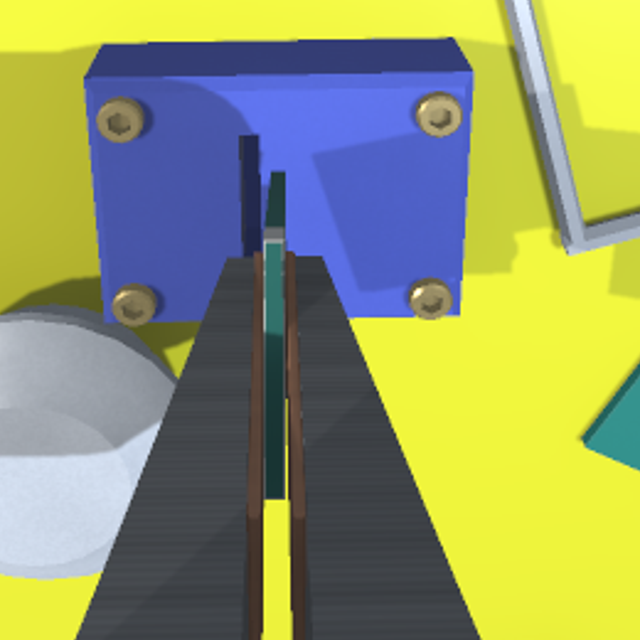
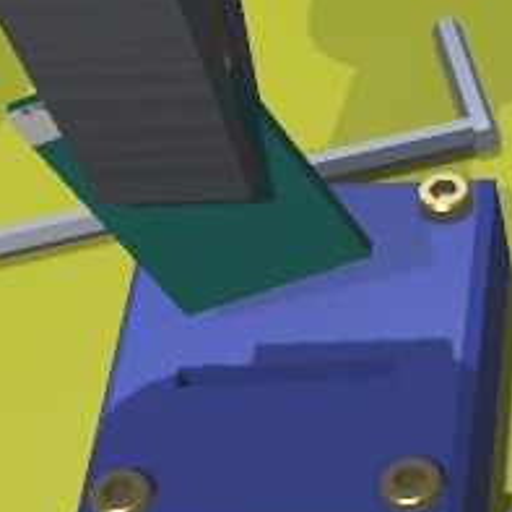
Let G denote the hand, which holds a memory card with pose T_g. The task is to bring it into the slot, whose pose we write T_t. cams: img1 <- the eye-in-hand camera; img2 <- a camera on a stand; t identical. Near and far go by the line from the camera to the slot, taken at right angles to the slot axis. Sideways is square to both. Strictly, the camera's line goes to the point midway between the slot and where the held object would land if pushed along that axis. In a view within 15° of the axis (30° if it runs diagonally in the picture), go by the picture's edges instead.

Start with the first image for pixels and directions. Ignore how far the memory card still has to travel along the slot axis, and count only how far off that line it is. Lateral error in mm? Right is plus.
4.1 mm

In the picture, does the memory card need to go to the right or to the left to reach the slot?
It needs to go to the left.

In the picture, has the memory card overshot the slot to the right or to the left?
It has overshot to the right.

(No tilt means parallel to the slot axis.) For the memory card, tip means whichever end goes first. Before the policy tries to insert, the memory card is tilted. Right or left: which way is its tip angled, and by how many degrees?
Right, 2 degrees

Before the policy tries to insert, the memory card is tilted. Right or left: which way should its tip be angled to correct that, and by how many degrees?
Left, 2 degrees

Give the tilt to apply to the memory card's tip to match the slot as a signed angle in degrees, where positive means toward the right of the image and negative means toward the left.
-2°

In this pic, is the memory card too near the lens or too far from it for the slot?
Too far

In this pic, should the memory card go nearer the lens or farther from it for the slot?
Nearer

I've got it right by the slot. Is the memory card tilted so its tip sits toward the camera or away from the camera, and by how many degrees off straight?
Tip away from the camera, 20°

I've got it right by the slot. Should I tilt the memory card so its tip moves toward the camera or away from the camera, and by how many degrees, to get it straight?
Tip toward the camera, 20°
